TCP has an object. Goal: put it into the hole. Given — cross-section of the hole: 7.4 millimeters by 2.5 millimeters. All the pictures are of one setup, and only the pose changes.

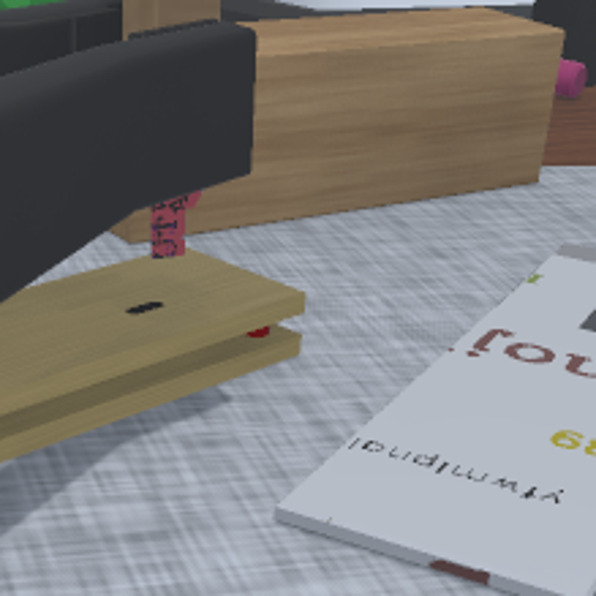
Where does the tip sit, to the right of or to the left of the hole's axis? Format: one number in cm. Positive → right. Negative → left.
0.3
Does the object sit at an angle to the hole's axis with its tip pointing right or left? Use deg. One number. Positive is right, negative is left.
2
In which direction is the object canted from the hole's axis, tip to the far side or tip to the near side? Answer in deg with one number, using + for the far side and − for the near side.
-11
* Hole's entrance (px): [144, 307]
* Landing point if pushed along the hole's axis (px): [165, 312]
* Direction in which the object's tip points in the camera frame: [-0.02, 0.95, 0.32]
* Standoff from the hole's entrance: 0.9 cm

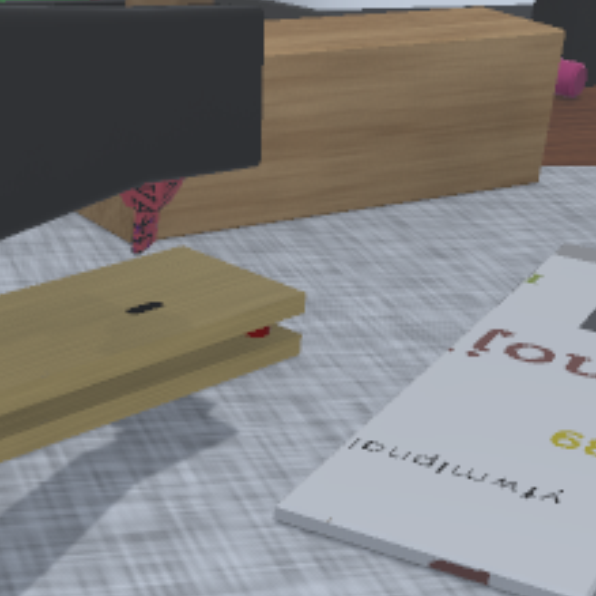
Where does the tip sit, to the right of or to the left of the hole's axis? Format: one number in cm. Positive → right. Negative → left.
-0.1
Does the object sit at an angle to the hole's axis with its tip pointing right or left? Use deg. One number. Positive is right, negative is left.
-3
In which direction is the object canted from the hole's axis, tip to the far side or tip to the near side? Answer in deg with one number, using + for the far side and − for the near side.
9
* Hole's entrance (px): [144, 307]
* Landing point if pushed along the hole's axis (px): [140, 314]
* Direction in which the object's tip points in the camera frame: [-0.12, 0.77, 0.63]
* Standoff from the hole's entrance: 1.1 cm

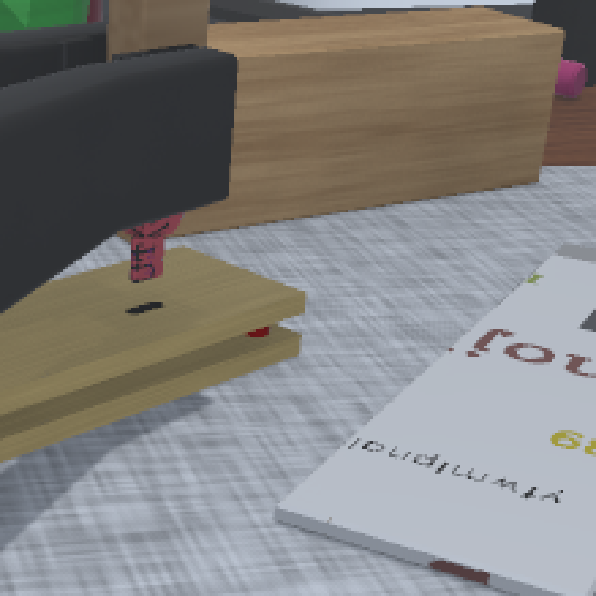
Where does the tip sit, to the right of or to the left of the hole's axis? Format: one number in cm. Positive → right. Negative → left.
0.0
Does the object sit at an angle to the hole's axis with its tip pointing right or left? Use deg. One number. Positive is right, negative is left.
0
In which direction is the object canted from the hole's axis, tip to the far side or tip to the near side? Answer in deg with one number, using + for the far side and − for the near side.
0
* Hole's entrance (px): [144, 307]
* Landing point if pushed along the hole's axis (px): [144, 307]
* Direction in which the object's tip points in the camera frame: [-0.06, 0.86, 0.50]
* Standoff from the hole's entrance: 0.5 cm

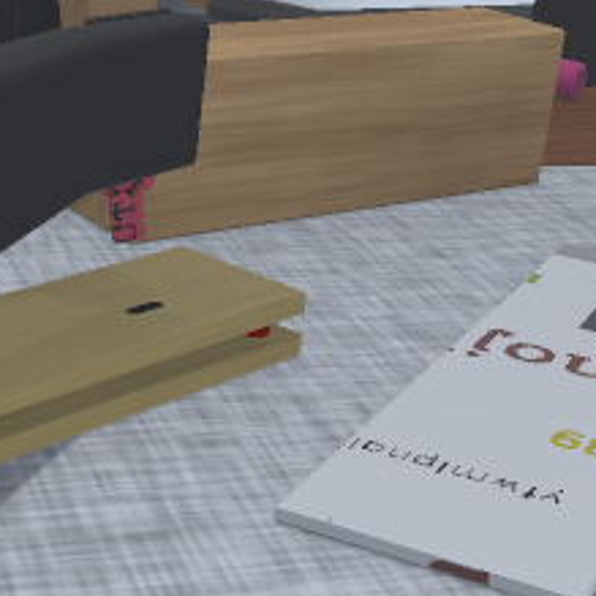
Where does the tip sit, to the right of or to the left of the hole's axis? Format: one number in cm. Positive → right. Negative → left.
-0.3
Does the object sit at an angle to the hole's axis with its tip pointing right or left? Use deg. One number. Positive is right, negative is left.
8
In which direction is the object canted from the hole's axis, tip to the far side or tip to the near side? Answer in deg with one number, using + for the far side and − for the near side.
-9
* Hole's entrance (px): [144, 307]
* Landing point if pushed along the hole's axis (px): [127, 298]
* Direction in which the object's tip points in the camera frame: [0.07, 0.93, 0.36]
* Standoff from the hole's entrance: 0.9 cm
